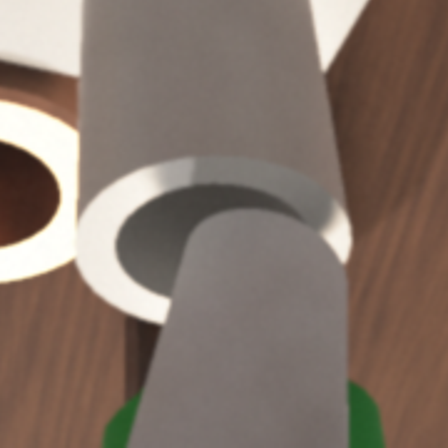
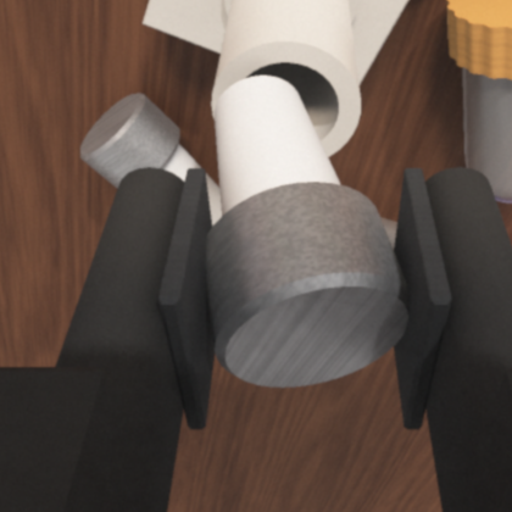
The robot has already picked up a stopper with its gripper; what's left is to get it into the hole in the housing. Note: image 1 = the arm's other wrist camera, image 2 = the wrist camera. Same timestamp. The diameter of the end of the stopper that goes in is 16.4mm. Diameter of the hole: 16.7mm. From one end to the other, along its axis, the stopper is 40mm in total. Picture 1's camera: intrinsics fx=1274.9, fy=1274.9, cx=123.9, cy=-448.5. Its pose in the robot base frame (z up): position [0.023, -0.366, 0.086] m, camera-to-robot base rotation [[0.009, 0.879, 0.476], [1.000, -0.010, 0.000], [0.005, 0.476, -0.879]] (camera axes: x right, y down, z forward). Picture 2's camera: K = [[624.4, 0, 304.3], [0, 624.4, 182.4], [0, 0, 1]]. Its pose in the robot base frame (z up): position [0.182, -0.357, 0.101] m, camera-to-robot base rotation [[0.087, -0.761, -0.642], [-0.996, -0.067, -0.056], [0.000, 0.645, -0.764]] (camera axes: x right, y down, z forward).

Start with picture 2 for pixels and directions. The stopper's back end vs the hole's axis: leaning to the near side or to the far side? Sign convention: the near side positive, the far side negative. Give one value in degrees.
-6

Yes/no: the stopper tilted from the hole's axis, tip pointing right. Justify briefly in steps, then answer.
Tip at (258, 111)
30 mm back along its center line: (299, 267)
If it were straight, that would be at (244, 253)
The difference has a component of 56.4 px right
At about 8.31 px/mm, that's 56.4 / 8.31 = 6.8 mm
Its back end leans asin(6.8 / 30) = 13° that way, so its tip points left
Final answer: No

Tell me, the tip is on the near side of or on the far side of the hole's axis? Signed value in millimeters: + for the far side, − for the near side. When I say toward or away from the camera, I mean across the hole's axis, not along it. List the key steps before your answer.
Picture 2: tip at (258, 111), hole at (286, 109)
Picture 1: tip at (265, 269), hole at (212, 246)
Let g be the gap along the axis, d the offset away from picture 2's camera, and s the offset to the right in picture 2
s ≈ -4.3 mm
In picture 2 it looks 0.6 mm out along the axis: 0.55 g + 0.83 d + 0.03 s = 0.6
In picture 1 it looks 1.9 mm out along the axis: 0.84 g - 0.54 d - 0.04 s = 1.9
Solving: g = 1.8 mm, d = -0.3 mm
Final answer: -0.3

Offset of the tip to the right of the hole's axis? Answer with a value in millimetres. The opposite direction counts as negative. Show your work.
Tip at (258, 111), hole at (286, 109)
Gap along the axis ≈ 1.8 mm
Pushed straight in, it lands at (259, 105)
Its miss has a component of 27.6 px left
Scale that way ≈ 6.36 px/mm
Offset = 27.6 / 6.36 = 4.3 mm
Final answer: -4.3

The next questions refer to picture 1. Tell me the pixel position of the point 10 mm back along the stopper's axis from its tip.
(249, 384)

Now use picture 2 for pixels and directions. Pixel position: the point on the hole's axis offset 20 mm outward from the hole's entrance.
(283, 192)

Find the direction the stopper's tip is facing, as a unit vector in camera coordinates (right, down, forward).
[-0.22, -0.71, 0.67]

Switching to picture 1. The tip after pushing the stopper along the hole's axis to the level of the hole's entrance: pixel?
(262, 248)

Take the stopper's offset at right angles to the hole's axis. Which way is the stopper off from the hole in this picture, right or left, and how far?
Right, 4.3 mm

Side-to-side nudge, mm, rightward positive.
-4.3 mm
